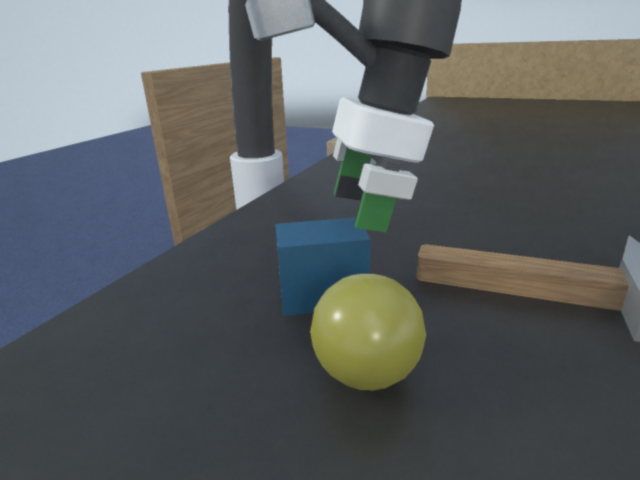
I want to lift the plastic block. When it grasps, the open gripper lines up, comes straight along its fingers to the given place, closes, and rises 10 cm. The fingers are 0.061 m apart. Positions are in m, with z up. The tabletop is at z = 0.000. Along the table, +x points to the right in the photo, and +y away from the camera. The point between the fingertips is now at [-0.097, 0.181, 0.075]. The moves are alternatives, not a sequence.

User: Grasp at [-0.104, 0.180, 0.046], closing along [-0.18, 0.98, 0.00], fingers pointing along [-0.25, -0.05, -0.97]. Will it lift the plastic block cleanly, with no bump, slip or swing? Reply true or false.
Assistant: true

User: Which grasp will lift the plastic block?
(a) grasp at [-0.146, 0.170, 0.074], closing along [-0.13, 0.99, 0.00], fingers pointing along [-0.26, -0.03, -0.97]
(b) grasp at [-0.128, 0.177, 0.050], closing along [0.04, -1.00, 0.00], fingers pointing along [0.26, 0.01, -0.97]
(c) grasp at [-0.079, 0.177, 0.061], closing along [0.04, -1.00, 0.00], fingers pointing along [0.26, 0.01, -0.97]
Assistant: (b)

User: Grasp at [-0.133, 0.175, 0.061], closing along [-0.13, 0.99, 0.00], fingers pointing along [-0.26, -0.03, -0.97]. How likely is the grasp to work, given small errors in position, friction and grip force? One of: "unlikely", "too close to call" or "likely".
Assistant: too close to call

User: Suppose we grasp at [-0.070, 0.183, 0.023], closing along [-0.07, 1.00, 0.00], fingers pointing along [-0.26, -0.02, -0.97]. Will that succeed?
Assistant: No.

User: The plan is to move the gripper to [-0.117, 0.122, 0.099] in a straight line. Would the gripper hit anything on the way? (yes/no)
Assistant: no

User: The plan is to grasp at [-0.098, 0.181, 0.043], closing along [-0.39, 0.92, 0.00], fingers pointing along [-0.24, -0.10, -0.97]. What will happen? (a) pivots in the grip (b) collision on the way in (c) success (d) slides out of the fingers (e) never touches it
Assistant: c

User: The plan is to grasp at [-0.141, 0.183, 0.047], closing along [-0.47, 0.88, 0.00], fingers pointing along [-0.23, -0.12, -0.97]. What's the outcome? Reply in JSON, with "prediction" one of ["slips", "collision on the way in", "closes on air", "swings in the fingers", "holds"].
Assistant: {"prediction": "collision on the way in"}

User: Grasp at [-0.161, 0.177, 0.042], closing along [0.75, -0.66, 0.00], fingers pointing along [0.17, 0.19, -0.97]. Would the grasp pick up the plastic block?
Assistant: No

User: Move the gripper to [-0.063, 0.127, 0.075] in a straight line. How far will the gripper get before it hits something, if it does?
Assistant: All the way

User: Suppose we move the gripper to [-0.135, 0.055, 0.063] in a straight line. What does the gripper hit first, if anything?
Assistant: The ball
